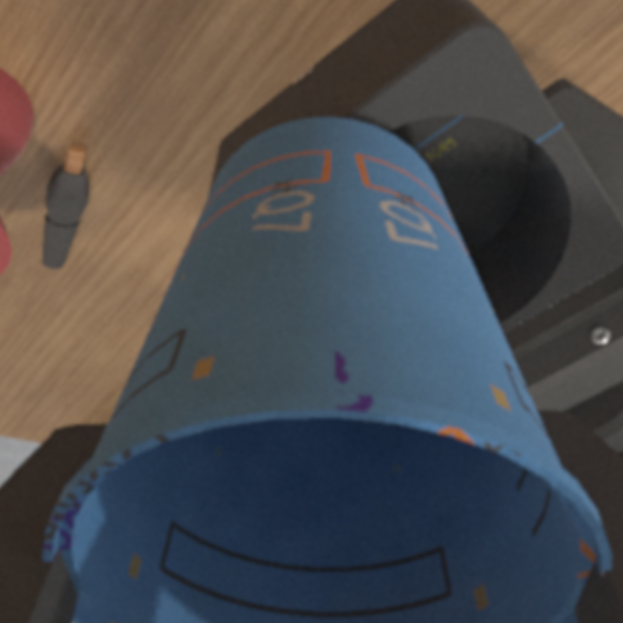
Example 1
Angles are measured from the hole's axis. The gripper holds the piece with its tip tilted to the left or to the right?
The tip is tilted to the right.
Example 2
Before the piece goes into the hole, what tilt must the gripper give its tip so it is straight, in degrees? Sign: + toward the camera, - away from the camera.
-4°
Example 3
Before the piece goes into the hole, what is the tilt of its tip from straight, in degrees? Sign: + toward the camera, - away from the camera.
+4°
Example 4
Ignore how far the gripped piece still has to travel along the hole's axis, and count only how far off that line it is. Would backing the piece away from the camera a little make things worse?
No
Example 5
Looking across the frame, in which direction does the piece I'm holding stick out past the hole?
To the left.
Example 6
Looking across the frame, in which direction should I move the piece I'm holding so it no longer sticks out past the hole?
To the right.
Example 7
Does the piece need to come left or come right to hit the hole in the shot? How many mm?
Right, 22.0 mm
